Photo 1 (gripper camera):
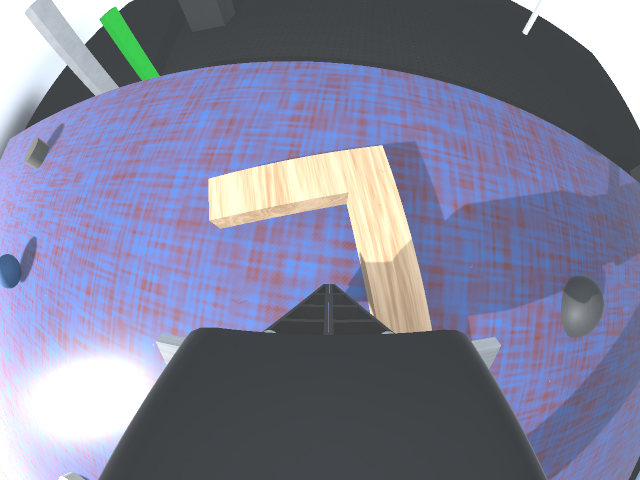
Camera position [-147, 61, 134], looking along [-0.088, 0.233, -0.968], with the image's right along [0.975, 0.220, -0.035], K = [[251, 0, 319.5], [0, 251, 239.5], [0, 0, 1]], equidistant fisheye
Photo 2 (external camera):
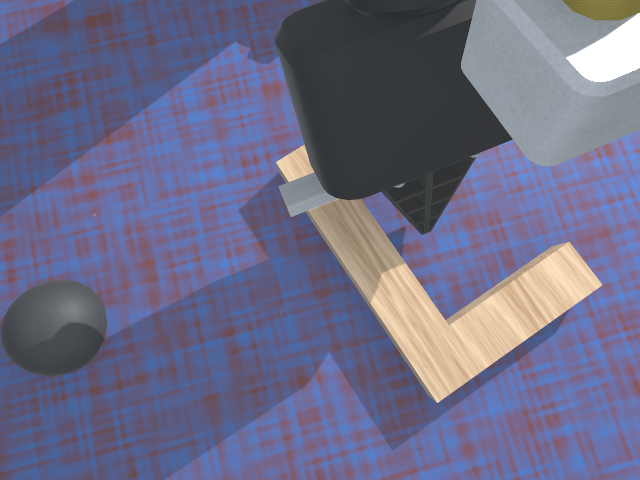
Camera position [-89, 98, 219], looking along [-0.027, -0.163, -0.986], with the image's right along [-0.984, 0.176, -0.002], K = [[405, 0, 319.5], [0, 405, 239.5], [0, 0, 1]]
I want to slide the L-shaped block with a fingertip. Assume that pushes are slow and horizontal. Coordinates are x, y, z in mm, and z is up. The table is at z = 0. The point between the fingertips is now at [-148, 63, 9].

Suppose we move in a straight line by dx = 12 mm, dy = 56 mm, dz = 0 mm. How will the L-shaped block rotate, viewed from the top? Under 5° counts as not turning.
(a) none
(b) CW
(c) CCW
a
